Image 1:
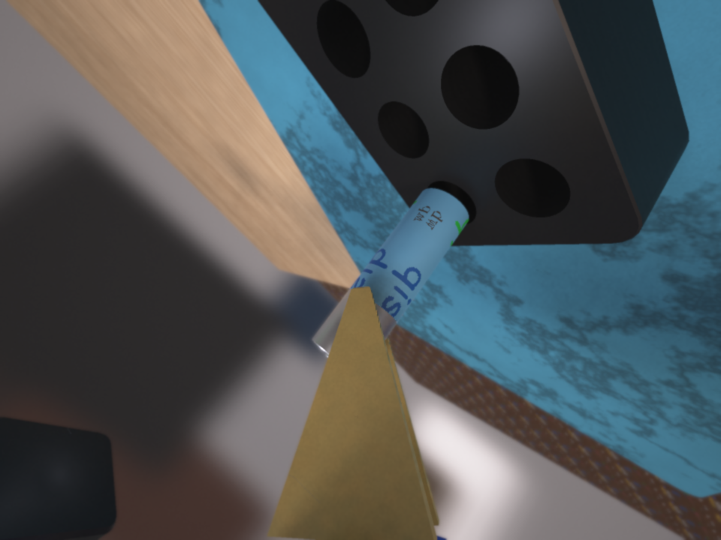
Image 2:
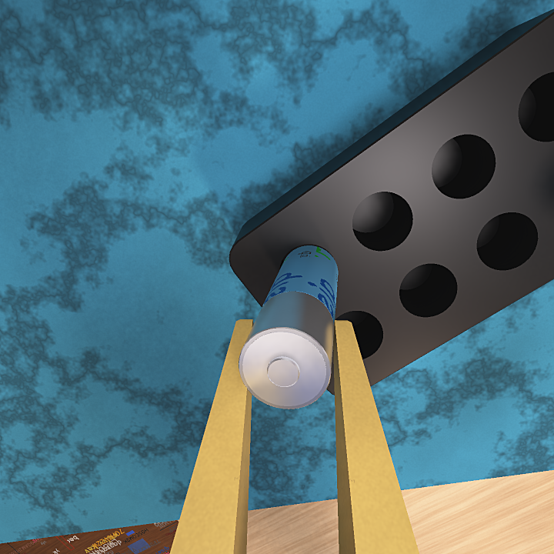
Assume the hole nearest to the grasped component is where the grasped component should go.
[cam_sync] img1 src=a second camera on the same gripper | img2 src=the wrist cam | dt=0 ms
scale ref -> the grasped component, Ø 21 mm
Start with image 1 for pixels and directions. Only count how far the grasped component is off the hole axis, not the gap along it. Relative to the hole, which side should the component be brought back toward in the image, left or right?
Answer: Right
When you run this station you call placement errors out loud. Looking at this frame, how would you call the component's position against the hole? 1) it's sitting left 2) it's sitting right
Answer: 1
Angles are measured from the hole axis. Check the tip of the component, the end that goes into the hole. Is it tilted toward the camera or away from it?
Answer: Toward the camera
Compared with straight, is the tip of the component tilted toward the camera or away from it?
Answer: The tip is tilted 6° toward the camera.
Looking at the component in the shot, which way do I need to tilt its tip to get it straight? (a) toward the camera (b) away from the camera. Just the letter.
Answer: b
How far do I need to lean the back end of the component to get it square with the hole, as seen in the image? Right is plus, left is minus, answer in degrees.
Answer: -4°
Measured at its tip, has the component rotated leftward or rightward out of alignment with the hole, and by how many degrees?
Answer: Leftward, 4°
